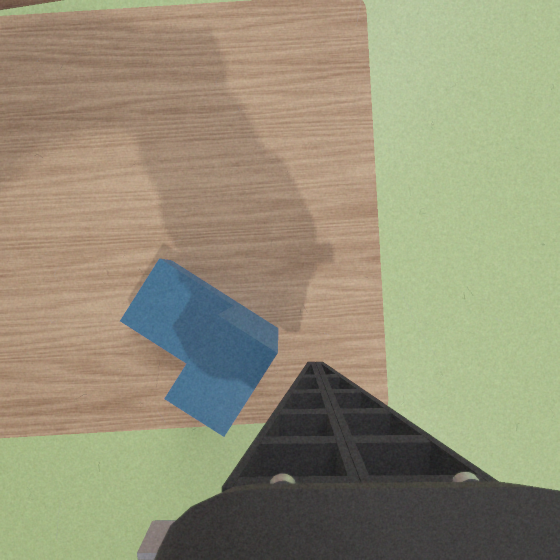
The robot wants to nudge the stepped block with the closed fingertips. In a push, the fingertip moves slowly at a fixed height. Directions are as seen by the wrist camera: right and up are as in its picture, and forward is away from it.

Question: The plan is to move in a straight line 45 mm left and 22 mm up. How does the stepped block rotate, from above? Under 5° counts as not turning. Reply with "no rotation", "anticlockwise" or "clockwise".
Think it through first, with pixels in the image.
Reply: The push goes from (315, 373) to (225, 330).
In the image, it goes mostly left.
The center of mass is at (213, 339). Projected to the push's height, it's at (207, 345).
The push's line passes above the center of mass.
Pushing left, above the center of mass, turns it counterclockwise.
Answer: anticlockwise

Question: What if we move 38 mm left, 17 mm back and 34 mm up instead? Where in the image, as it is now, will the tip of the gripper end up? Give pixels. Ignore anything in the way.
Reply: (232, 311)

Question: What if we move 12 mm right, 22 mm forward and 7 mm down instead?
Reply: (328, 369)

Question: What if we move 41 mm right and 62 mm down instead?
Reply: (395, 495)

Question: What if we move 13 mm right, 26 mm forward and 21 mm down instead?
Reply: (329, 388)
